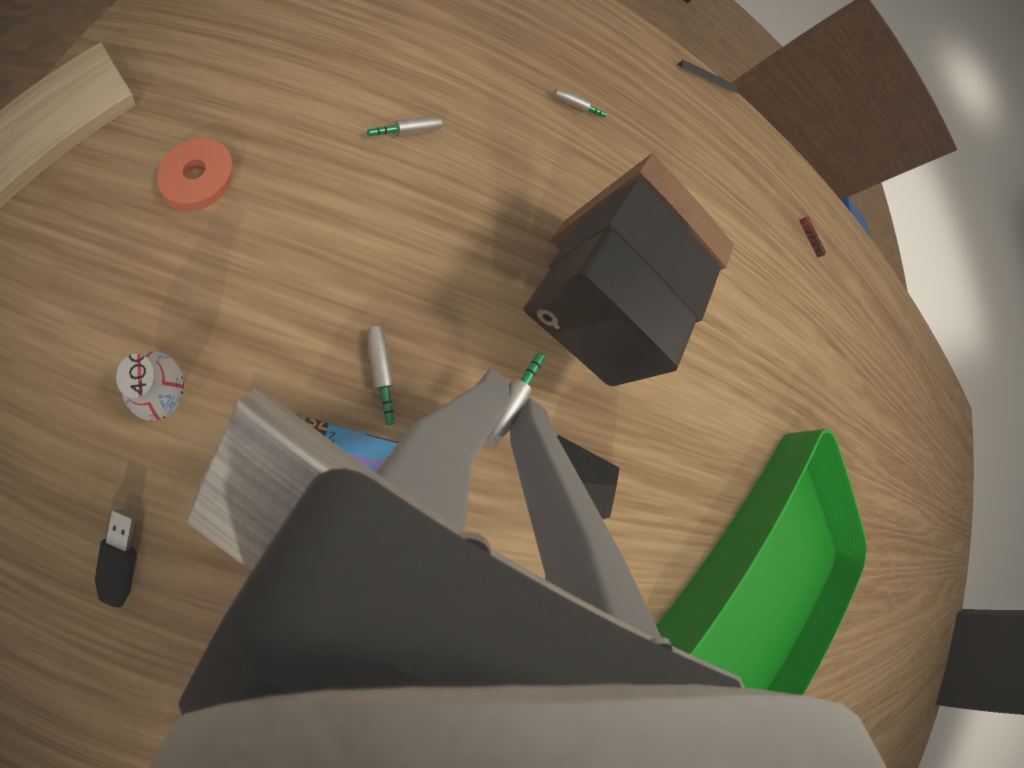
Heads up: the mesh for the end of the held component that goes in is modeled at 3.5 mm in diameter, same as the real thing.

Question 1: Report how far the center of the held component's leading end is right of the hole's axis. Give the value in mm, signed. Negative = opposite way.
+5
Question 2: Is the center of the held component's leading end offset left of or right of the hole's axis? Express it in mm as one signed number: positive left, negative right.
-5
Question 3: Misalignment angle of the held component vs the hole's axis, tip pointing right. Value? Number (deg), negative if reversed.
0
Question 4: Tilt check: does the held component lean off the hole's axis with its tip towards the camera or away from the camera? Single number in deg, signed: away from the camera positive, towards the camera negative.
+2
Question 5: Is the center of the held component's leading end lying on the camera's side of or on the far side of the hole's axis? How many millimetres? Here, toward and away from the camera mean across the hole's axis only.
Camera's side, 4 mm
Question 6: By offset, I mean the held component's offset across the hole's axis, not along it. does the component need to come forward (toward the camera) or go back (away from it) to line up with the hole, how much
back, 4 mm
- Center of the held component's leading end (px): [541, 355]
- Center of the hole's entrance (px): [547, 317]
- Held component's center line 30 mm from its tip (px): [497, 426]
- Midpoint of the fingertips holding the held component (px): [509, 401]
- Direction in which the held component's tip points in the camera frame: [0.49, -0.77, 0.41]
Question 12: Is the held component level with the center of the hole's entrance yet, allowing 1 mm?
No
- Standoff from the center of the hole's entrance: 16 mm
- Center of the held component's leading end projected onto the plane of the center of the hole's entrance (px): [562, 320]
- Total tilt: 2 degrees
